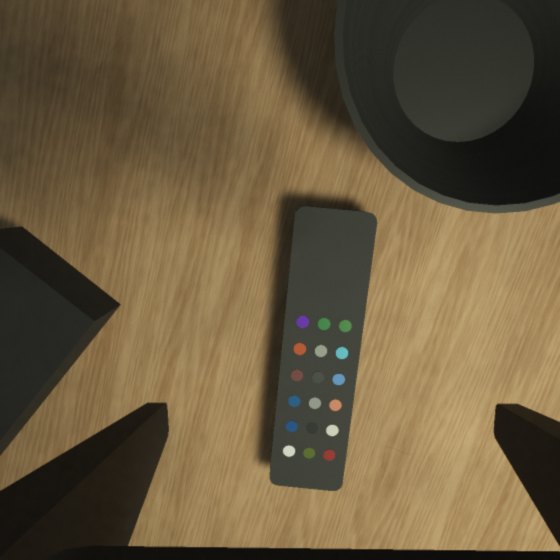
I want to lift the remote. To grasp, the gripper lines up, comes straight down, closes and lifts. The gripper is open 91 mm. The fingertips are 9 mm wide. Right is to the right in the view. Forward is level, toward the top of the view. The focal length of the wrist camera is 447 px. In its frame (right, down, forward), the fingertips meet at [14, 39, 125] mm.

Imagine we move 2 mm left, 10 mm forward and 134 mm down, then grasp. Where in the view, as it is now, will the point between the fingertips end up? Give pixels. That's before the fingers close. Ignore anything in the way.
[307, 286]

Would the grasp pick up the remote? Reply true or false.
true
